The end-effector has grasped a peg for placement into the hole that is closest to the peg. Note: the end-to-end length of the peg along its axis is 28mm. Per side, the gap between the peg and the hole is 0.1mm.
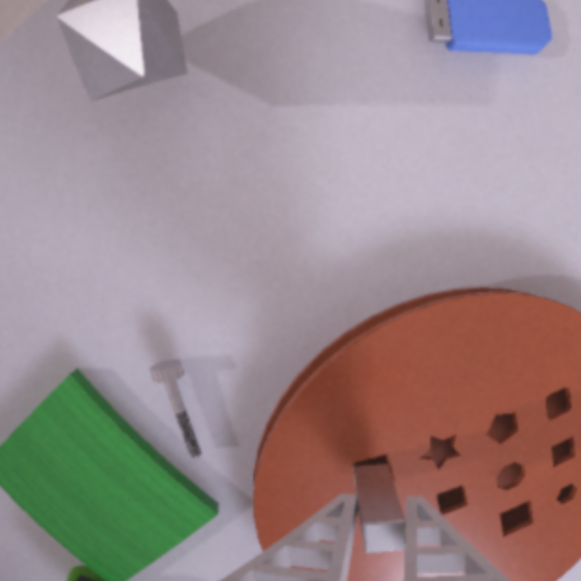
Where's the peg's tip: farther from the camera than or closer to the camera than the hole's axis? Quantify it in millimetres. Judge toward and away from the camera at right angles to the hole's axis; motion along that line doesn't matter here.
2 mm closer
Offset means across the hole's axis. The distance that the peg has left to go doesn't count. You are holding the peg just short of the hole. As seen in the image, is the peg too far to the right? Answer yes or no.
No
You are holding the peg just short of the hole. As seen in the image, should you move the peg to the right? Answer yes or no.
Yes
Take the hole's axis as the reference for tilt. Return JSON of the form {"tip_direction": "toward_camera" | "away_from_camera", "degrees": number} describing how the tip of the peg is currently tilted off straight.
{"tip_direction": "away_from_camera", "degrees": 3.0}
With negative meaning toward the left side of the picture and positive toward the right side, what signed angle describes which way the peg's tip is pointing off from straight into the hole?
+6.0°
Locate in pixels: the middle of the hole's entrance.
[374, 472]
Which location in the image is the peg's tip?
[371, 478]
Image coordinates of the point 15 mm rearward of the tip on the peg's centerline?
[377, 507]
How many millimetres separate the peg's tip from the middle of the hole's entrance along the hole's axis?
5 mm
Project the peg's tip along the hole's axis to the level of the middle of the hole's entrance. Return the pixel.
[367, 470]
